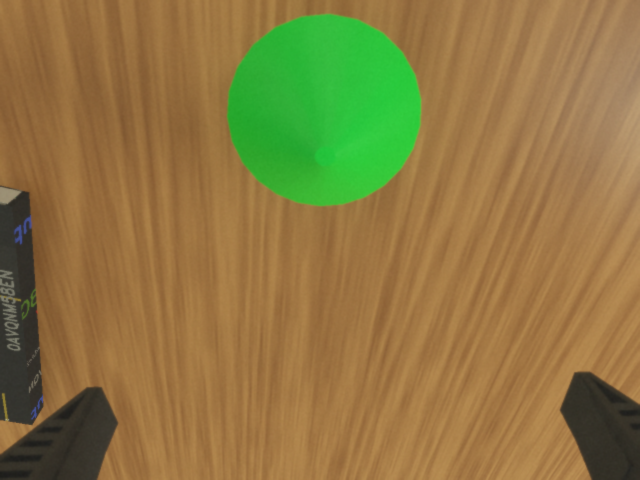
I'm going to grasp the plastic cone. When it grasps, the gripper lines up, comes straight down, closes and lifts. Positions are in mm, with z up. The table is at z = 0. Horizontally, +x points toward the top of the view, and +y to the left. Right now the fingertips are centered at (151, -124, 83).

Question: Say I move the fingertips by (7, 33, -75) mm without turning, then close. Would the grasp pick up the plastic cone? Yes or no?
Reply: No

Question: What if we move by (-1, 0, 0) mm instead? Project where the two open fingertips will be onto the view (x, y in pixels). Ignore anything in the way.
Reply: (112, 408) and (564, 394)

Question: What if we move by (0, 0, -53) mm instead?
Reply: (174, 263) and (488, 251)

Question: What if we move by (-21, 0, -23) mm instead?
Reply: (160, 383) and (506, 373)

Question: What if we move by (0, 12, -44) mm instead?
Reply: (124, 282) and (457, 270)
